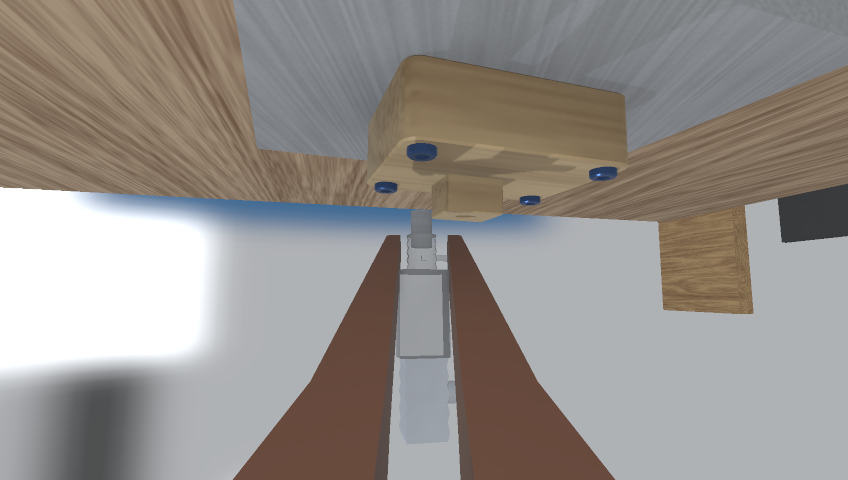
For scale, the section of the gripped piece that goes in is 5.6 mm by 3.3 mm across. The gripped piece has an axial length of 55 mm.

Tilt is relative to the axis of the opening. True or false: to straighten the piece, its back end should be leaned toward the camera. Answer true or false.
false
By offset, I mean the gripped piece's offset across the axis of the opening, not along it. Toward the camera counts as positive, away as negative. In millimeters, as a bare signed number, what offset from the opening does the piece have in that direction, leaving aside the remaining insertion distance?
11.1
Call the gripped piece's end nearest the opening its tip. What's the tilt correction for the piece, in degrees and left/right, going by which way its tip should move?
2° right
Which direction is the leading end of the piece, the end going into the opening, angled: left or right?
left
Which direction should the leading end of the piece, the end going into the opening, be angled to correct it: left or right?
right
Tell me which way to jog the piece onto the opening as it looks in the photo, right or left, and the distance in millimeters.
Right, 12.3 millimeters
